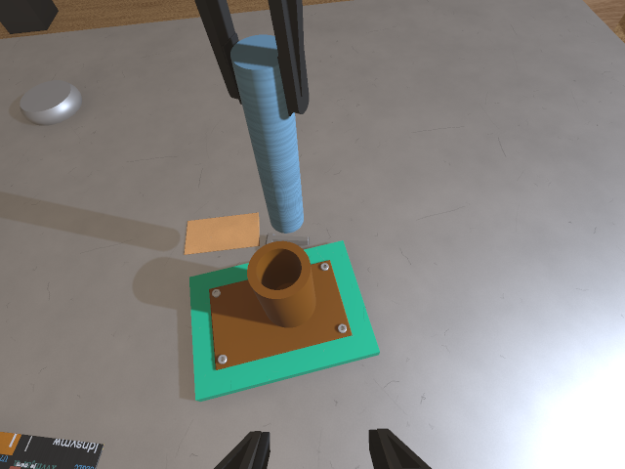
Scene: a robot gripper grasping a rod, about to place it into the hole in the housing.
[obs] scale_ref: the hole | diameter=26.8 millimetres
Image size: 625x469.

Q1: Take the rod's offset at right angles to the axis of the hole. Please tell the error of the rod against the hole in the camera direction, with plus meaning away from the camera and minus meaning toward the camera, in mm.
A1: +30.2 mm

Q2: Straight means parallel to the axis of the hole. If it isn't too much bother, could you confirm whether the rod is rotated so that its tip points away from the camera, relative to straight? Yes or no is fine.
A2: Yes

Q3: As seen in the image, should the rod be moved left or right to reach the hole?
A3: Left

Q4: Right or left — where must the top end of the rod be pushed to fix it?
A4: It must be pushed to the left.
